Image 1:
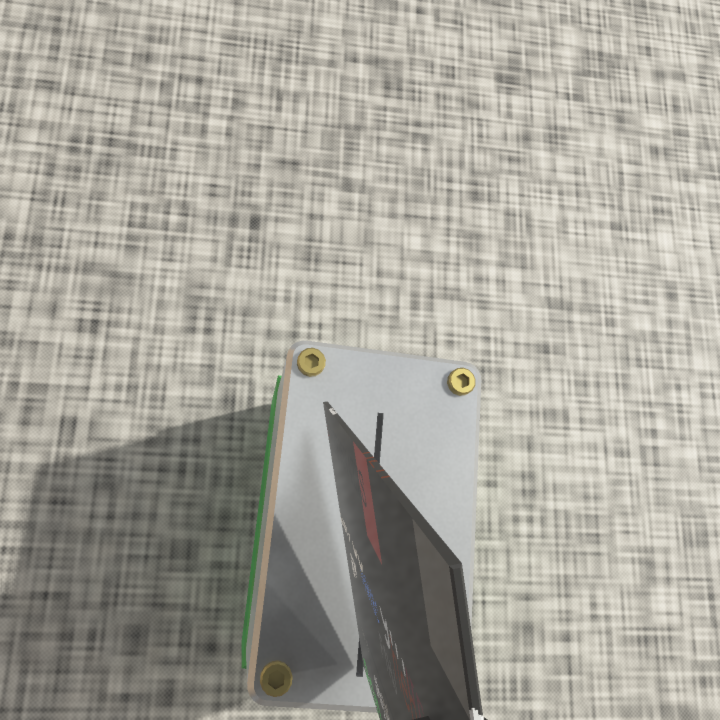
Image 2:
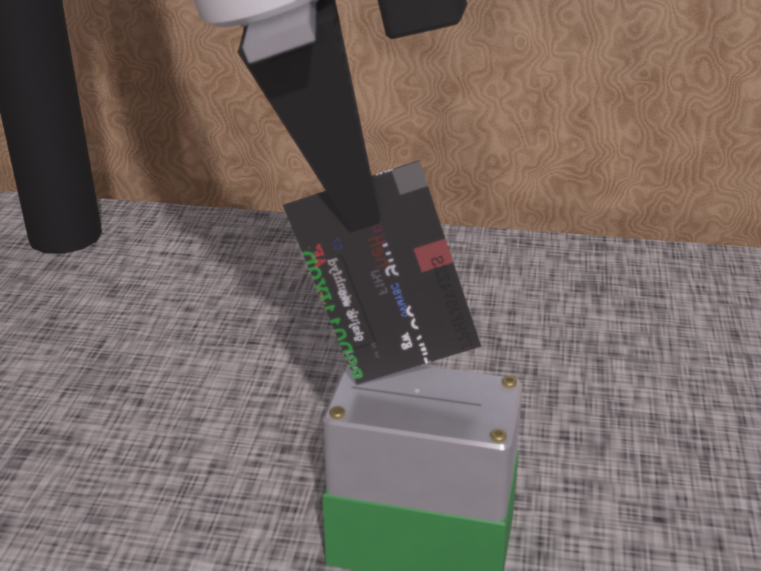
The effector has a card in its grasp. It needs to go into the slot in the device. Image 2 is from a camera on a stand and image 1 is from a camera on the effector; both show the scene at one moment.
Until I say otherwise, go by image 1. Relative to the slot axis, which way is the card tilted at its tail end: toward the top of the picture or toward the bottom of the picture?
Down

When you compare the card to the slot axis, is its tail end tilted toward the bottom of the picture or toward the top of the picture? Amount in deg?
Down, 18°

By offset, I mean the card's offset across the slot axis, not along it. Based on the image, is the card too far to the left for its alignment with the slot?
Yes

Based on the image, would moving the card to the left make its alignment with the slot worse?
Yes

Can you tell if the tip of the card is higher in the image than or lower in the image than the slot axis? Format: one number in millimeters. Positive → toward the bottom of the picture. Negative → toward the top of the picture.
-0.5

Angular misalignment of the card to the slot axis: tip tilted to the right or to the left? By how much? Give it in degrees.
Right, 1°

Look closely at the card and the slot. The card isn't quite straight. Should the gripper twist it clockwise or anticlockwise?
clockwise

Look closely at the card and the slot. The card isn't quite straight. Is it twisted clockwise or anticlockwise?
anticlockwise
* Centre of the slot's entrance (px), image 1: [370, 538]
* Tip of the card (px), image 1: [345, 535]
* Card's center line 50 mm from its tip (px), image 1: [399, 668]
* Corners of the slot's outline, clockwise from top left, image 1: [377, 416], [383, 417], [363, 672], [356, 671]
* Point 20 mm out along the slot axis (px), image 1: [390, 538]
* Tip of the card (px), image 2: [418, 365]
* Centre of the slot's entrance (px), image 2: [415, 396]
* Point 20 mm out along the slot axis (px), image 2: [415, 356]
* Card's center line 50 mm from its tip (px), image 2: [380, 263]
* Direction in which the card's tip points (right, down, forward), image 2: [0.31, 0.83, 0.46]
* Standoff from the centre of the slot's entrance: 10.6 mm
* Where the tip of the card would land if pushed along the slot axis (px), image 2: [418, 385]
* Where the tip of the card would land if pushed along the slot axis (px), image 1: [338, 535]
